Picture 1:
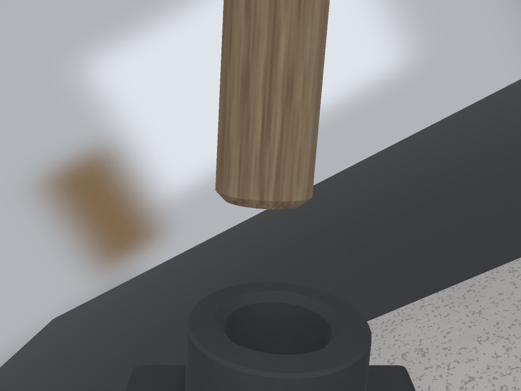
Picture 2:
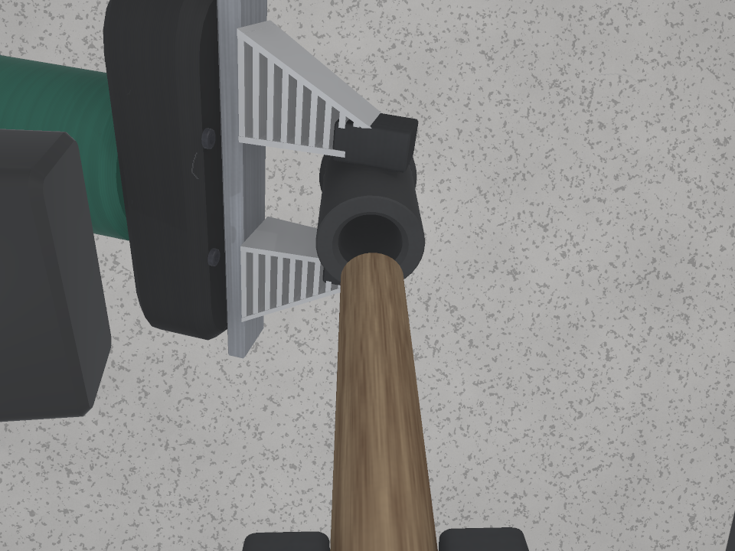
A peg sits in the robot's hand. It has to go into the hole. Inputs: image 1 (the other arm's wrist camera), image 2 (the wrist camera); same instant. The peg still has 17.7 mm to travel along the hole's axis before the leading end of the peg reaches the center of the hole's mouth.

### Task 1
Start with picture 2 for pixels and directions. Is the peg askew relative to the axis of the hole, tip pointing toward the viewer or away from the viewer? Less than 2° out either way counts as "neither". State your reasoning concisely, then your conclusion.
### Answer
If it were straight, the peg would be seen about 34° from end-on
It's seen about 35° from end-on
Its back end leans 35 - 34 = 1° away from the viewer, so its tip points toward the viewer
Answer: neither
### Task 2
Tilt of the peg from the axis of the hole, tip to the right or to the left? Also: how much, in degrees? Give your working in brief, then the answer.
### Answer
Tip at (371, 275)
50 mm back along its center line: (380, 479)
If it were straight, that would be at (379, 475)
The difference has a component of 1.4 px to the right
At about 7.1 px/mm, that's 1.4 / 7.1 = 0.2 mm
Its back end leans asin(0.2 / 50) = 0° that way
Answer: 0°
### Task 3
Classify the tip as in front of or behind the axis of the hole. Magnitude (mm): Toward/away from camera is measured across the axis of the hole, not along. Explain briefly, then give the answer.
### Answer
Picture 2: tip at (371, 275), hole at (370, 246)
Picture 1: tip at (263, 200), hole at (278, 317)
Let g be the gap along the axis, d the offset away from picture 2's camera, and s the offset to the right in picture 2
s ≈ 0.1 mm
In picture 2 it looks 6.4 mm out along the axis: 0.51 g + 0.86 d = 6.4
In picture 1 it looks 15.4 mm out along the axis: 0.89 g + 0.1 d + 0.45 s = 15.4
Solving: g = 17.6 mm, d = -3.0 mm
Answer: in front, 3.0 mm
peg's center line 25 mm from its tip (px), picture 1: (275, 11)
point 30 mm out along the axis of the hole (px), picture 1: (290, 112)
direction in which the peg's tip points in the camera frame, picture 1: [-0.06, 0.98, 0.17]
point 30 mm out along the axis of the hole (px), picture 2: (373, 322)
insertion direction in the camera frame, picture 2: [-0.01, -0.56, 0.83]
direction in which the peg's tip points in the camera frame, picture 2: [-0.02, -0.57, 0.82]
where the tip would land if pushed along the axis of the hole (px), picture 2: (370, 235)
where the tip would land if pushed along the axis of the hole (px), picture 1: (257, 317)
